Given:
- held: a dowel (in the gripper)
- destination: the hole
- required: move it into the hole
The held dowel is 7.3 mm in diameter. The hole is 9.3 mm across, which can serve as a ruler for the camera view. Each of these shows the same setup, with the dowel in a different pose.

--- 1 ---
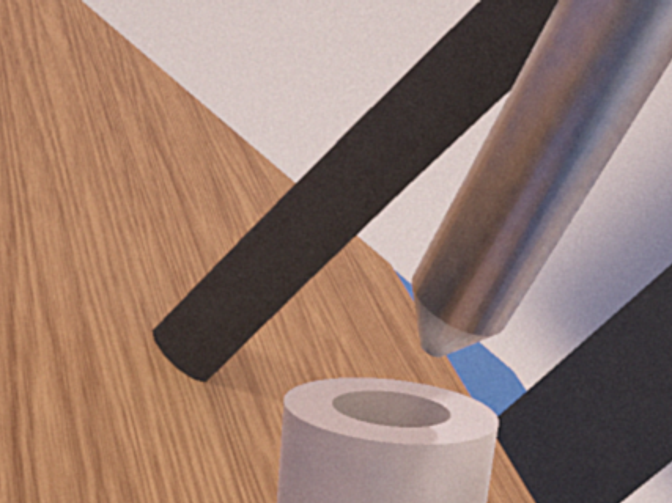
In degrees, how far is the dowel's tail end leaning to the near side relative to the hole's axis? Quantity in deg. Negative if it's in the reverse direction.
20.0
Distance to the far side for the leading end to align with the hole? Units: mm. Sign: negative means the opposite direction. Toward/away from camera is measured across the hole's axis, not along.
5
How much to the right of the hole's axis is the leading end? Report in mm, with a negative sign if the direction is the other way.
2
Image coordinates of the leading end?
(432, 348)
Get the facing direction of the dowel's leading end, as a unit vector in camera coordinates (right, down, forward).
[-0.41, 0.68, 0.61]

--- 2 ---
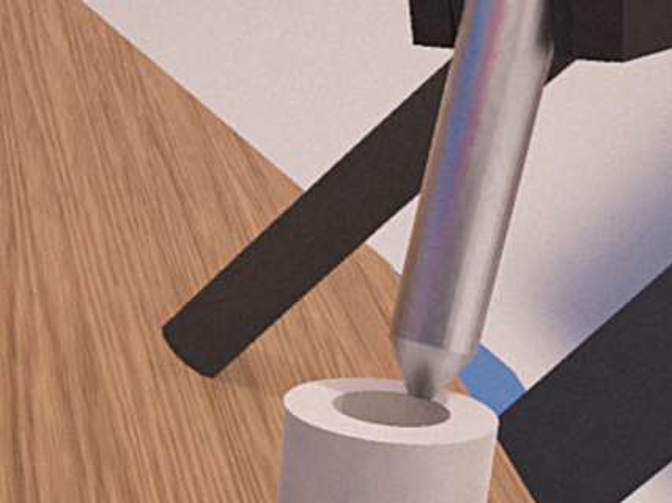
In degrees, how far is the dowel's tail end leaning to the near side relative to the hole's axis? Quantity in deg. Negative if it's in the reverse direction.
-9.8
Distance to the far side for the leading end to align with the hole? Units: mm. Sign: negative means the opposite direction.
-3
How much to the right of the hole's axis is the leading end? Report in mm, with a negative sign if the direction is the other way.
2
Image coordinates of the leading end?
(419, 397)
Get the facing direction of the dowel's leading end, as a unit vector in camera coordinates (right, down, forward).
[-0.23, 0.96, 0.18]

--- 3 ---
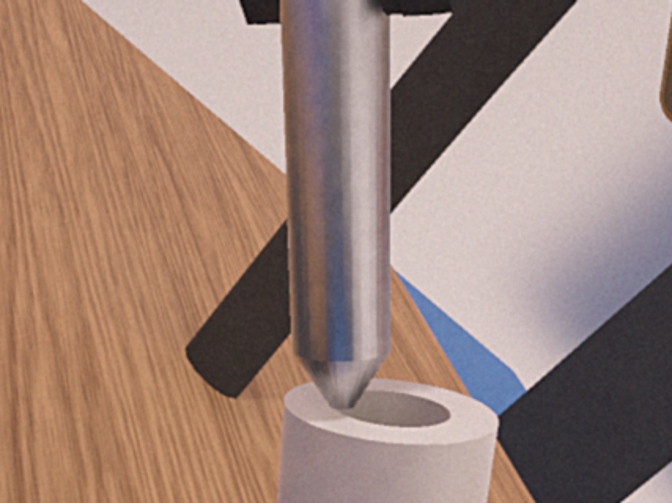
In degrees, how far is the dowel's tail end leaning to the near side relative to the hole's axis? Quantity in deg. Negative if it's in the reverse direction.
0.0
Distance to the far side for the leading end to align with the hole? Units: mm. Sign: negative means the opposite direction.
2
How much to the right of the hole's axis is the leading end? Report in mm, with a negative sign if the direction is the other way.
-4
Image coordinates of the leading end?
(342, 406)
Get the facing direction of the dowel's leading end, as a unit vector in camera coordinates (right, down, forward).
[0.00, 0.94, 0.35]

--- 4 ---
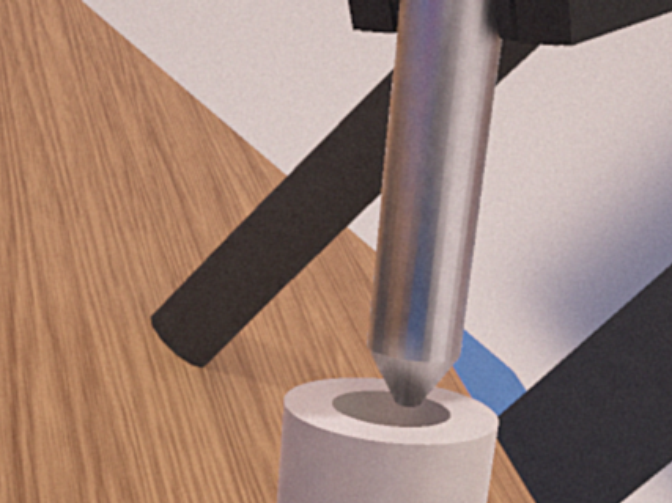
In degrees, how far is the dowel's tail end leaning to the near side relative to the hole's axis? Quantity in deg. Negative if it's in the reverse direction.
0.0
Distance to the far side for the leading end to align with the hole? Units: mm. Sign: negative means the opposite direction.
-1
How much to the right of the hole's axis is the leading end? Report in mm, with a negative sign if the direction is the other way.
1
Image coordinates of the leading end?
(407, 403)
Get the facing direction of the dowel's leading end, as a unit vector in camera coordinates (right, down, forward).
[-0.11, 0.93, 0.35]

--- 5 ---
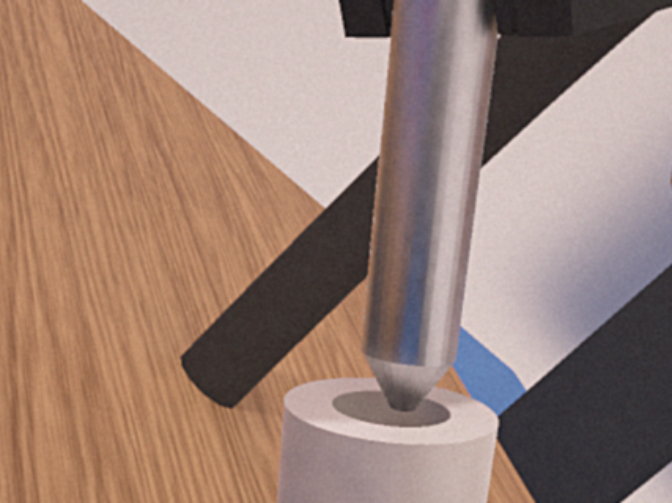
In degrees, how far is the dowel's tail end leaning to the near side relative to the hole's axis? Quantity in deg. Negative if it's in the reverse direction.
-0.1
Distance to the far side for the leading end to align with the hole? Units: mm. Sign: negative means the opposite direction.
0
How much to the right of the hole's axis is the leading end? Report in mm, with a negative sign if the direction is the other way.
1
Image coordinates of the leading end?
(402, 408)
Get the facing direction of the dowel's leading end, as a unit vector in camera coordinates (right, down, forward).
[-0.11, 0.93, 0.35]

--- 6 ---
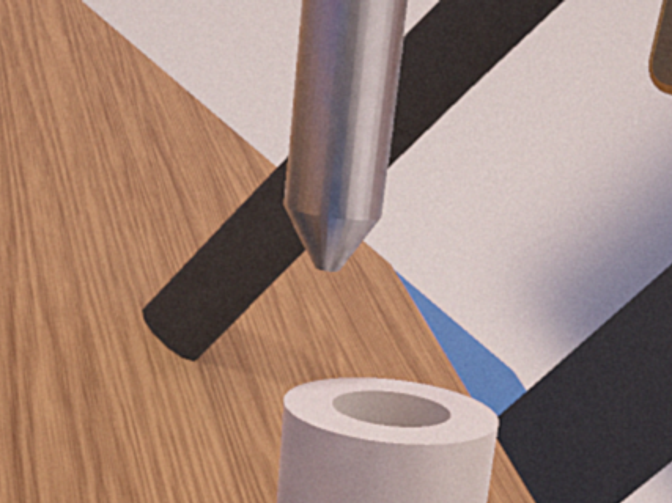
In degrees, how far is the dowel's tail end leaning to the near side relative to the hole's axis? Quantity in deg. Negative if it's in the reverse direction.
1.5
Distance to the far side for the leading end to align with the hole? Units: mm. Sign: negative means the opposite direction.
-2
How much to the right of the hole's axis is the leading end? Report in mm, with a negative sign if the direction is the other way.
-6
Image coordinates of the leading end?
(327, 268)
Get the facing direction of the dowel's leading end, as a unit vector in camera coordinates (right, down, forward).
[-0.13, 0.92, 0.37]

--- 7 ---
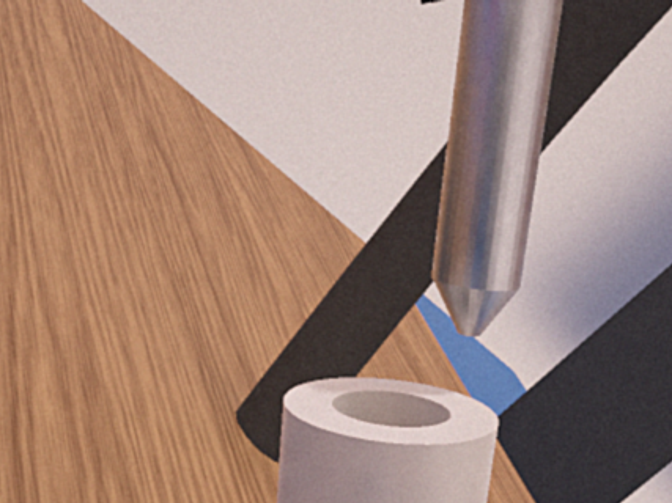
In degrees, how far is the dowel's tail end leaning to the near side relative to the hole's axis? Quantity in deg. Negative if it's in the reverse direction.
0.0
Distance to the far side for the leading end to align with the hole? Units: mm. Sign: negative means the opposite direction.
-8
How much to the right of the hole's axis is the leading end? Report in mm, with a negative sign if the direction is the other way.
5
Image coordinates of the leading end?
(469, 333)
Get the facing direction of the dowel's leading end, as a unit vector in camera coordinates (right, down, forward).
[-0.11, 0.93, 0.35]

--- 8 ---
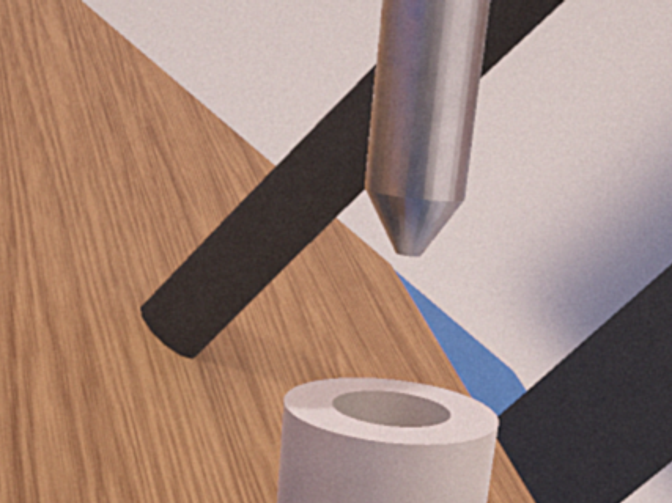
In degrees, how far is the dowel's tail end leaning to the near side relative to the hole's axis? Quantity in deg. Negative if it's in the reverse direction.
0.0
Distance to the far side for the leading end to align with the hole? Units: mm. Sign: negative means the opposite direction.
0
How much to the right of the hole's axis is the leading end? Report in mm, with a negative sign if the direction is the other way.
0
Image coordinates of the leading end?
(408, 254)
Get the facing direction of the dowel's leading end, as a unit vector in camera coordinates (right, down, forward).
[-0.11, 0.93, 0.35]
